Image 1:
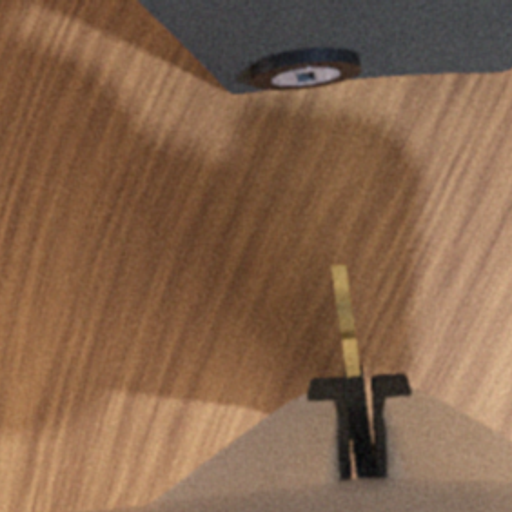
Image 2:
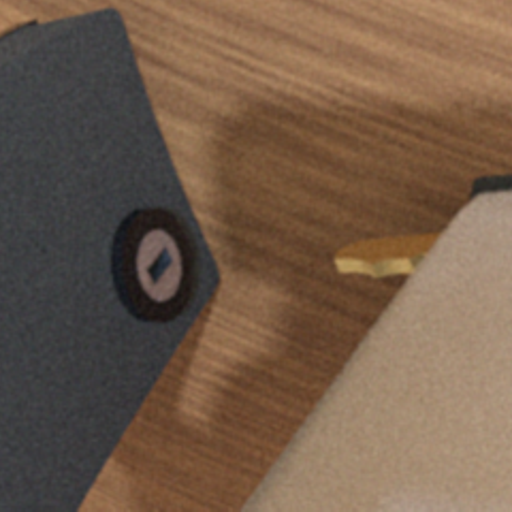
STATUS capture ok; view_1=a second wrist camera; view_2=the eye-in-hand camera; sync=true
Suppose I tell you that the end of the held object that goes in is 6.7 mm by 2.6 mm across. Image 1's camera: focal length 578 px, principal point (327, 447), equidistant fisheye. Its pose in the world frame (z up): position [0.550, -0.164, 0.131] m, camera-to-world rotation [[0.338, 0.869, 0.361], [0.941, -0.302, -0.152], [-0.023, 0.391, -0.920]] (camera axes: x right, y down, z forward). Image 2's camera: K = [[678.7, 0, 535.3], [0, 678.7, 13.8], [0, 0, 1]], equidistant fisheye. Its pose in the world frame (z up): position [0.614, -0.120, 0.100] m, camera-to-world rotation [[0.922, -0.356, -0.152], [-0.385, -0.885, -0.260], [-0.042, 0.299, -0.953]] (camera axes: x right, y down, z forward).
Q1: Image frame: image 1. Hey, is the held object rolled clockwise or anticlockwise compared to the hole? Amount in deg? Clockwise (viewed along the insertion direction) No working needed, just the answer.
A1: 1° anticlockwise

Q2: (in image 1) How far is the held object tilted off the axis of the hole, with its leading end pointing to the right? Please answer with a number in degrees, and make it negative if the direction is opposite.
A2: -2

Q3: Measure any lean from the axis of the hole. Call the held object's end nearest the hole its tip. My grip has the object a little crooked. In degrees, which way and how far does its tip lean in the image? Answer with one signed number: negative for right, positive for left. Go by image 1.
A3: 2°

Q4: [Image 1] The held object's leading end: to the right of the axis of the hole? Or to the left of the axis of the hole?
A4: right

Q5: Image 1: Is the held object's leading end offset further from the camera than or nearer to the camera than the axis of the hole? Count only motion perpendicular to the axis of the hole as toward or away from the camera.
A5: nearer

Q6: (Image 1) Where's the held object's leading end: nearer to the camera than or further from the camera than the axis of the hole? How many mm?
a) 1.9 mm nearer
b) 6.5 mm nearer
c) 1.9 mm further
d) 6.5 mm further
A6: a
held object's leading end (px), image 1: (338, 265)
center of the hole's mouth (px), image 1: (305, 76)
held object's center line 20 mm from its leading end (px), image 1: (352, 366)
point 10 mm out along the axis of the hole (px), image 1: (312, 126)
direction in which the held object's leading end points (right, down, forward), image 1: [-0.14, -0.91, -0.39]
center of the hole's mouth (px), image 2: (159, 265)
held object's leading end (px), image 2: (338, 261)
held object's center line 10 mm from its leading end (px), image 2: (399, 256)
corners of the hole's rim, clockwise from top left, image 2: (165, 246), (172, 261), (154, 285), (146, 270)
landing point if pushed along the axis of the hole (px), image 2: (151, 263)
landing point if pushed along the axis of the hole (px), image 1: (314, 73)
